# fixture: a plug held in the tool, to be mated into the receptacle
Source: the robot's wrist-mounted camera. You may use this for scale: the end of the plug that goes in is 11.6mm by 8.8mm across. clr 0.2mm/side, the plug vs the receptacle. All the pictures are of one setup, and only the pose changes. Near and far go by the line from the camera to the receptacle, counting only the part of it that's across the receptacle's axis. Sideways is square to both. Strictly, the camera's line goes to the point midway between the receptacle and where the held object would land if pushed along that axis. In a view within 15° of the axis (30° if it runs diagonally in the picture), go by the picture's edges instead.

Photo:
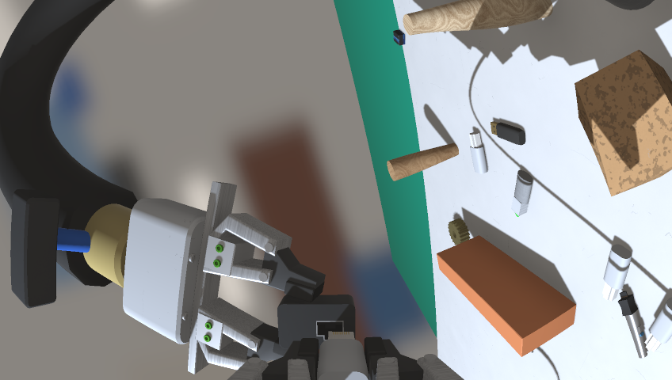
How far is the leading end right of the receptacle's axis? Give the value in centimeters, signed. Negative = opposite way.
0.51

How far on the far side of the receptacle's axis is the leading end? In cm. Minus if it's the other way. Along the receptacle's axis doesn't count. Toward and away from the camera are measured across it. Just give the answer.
0.43

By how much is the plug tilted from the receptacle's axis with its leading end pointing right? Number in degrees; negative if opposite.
0
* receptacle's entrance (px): [329, 328]

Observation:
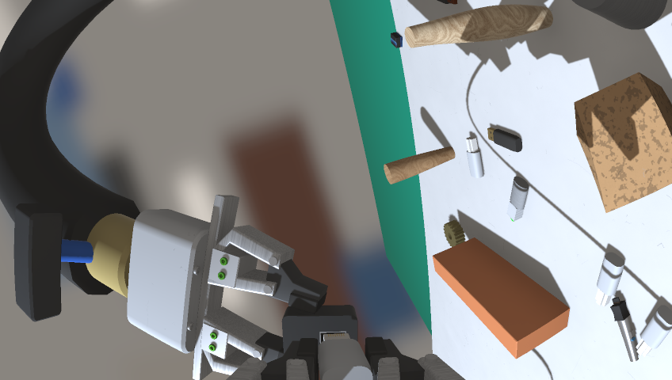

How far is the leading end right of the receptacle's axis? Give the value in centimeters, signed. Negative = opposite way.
0.13

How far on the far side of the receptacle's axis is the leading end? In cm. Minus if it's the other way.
-0.17

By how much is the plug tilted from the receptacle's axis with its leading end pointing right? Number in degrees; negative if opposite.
-4
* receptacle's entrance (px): [333, 338]

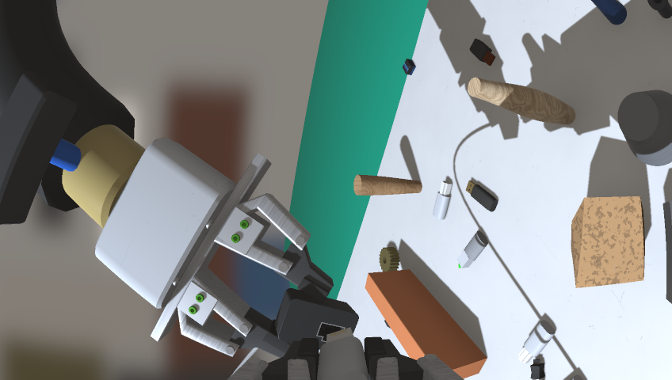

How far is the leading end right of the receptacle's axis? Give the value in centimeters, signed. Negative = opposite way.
0.28

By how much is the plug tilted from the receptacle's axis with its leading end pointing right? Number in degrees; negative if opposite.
12
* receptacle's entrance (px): [330, 331]

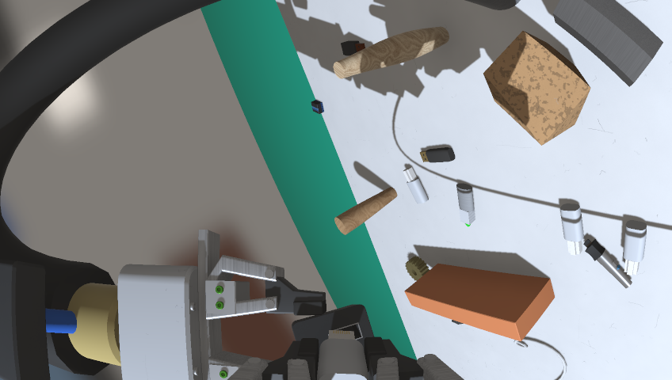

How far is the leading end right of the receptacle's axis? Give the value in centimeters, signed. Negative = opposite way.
-0.38

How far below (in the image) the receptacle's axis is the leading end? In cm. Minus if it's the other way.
0.11

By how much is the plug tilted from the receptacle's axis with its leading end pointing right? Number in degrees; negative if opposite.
8
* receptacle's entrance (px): [347, 334]

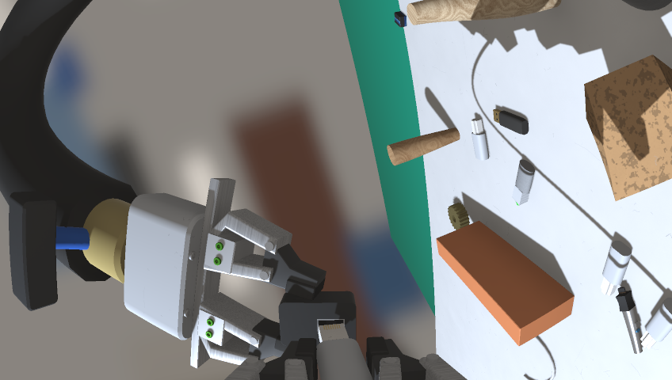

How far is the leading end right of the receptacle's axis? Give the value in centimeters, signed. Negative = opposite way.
0.00

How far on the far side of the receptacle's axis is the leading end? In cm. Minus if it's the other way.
0.00

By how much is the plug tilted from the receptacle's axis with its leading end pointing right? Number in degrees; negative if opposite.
-10
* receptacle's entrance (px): [331, 326]

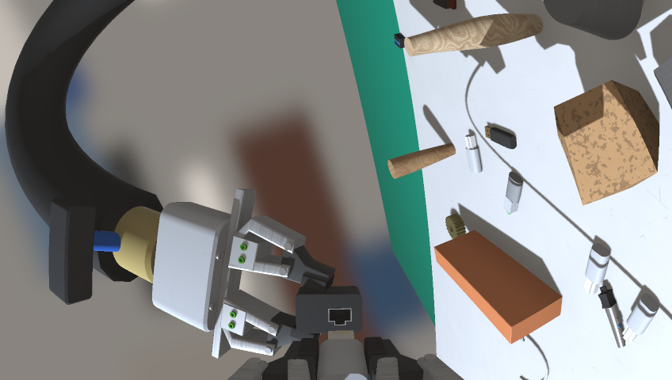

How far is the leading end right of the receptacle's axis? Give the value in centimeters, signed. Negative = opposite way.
0.00

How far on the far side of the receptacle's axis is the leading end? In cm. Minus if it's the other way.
0.00

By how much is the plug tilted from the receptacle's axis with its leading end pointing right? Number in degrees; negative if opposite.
0
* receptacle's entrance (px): [340, 315]
